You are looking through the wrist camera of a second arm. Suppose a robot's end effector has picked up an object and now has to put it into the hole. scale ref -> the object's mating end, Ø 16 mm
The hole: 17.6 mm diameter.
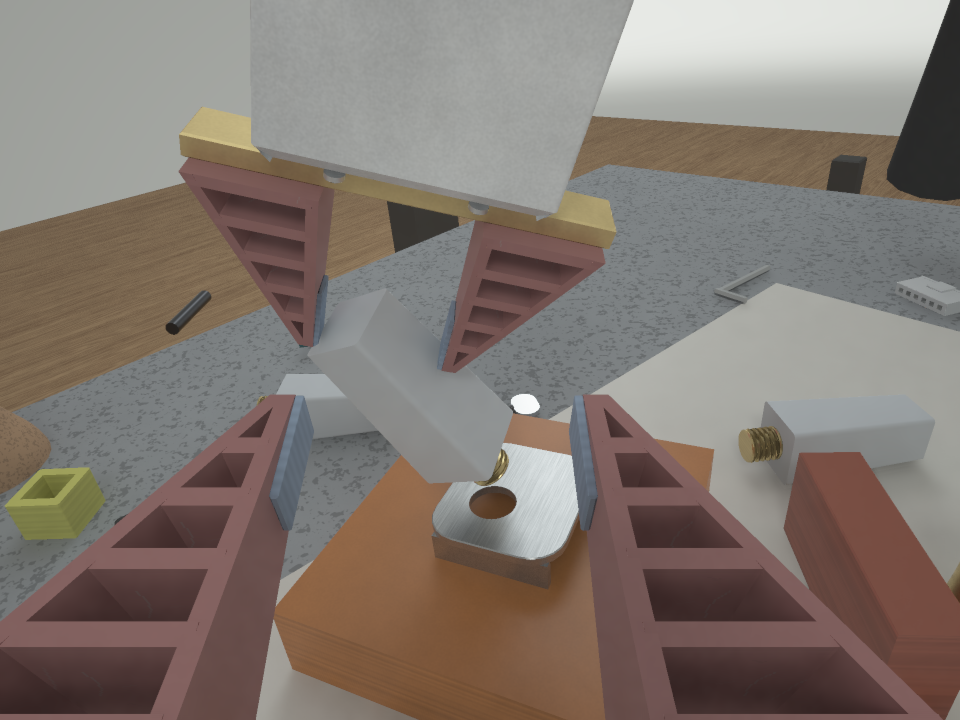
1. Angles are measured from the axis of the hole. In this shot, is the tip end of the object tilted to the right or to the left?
It's tilted to the right.
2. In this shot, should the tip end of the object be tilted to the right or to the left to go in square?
It should be tilted to the left.
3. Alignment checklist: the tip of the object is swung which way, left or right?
right
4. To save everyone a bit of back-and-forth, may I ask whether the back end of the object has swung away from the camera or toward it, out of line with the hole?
Toward
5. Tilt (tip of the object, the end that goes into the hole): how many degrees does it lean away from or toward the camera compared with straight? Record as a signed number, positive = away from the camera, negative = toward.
9°
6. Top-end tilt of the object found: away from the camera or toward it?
The top end is tilted 9° toward the camera.
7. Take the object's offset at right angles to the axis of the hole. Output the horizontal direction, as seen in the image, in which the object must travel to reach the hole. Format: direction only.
left
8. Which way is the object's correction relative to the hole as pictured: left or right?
Left
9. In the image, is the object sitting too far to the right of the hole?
Yes
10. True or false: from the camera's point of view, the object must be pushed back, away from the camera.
False
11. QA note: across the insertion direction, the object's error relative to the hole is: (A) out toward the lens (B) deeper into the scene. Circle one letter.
B
